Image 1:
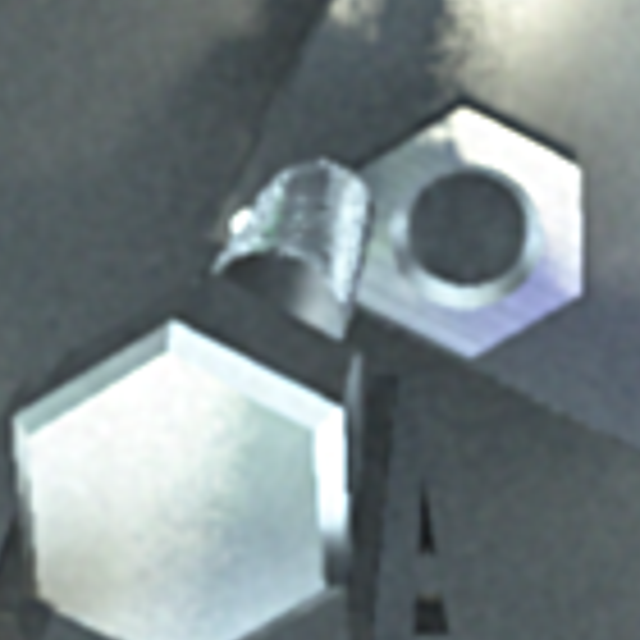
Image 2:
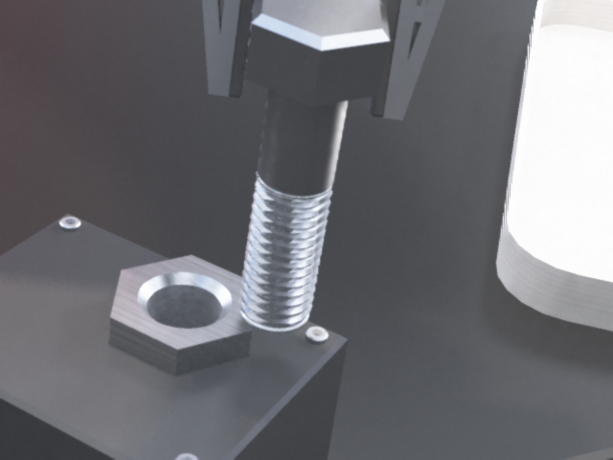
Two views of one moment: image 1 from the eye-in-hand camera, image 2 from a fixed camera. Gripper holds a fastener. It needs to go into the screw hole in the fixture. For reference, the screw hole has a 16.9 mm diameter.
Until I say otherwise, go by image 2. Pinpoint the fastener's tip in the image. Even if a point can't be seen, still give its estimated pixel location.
(274, 311)
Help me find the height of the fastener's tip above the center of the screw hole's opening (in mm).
2.2 mm
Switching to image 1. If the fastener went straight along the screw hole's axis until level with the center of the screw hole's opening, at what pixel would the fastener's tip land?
(319, 211)
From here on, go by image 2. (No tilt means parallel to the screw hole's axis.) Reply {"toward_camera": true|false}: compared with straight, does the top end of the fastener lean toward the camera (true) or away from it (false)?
{"toward_camera": true}
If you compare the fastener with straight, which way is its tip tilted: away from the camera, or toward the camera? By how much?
Away from the camera, 3.0 degrees
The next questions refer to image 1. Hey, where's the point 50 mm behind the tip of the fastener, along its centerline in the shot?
(239, 381)
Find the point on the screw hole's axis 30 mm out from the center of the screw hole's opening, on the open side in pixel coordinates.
(464, 335)
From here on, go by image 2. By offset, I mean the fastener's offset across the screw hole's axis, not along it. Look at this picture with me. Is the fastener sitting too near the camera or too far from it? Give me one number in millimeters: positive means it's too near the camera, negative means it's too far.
+4.0 mm
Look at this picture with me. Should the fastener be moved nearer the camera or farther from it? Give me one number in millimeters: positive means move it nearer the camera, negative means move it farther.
-4.0 mm
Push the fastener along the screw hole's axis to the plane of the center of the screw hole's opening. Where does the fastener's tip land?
(273, 319)
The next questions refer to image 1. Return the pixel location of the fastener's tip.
(317, 217)
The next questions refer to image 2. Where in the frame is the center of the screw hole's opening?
(185, 299)
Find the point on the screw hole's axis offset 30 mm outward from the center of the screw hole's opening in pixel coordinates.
(193, 183)
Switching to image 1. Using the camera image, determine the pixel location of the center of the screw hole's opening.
(467, 235)
